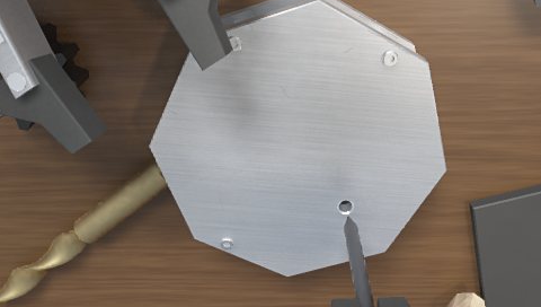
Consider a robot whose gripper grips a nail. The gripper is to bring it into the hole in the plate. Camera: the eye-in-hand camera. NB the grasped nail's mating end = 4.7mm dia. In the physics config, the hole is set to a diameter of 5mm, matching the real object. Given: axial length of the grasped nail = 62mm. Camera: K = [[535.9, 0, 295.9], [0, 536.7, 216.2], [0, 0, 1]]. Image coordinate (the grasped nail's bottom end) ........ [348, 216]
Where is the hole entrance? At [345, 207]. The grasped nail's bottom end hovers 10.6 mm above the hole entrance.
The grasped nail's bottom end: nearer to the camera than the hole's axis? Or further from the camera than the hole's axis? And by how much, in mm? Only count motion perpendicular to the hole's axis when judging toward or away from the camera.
2 mm nearer
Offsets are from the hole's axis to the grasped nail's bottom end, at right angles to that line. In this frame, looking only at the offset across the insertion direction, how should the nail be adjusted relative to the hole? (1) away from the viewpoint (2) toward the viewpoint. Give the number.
1
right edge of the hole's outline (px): [352, 205]
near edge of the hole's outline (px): [344, 201]
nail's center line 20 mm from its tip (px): [355, 250]
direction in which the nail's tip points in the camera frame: [-0.02, -0.53, 0.85]
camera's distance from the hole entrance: 19.8 cm
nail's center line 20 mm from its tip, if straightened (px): [355, 250]
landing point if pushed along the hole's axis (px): [345, 201]
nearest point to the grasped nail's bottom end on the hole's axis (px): [348, 222]
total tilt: 0°
